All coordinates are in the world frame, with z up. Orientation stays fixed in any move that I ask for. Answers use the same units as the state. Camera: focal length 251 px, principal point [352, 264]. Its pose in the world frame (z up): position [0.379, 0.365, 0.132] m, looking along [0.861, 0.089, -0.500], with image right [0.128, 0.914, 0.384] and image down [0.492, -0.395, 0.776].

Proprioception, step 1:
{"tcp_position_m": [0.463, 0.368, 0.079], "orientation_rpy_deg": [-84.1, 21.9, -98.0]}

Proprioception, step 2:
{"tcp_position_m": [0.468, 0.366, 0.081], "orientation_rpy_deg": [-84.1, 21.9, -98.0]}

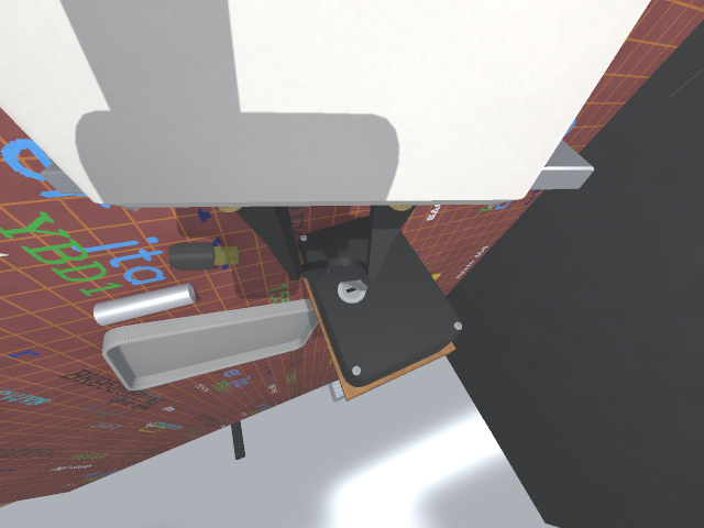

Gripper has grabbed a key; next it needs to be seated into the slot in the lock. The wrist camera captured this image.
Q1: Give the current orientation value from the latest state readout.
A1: [-84.1, 21.9, -98.0]
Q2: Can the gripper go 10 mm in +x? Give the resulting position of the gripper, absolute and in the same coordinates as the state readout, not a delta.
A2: [0.478, 0.366, 0.081]
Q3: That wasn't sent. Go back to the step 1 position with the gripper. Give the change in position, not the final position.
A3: [-0.005, 0.002, -0.002]
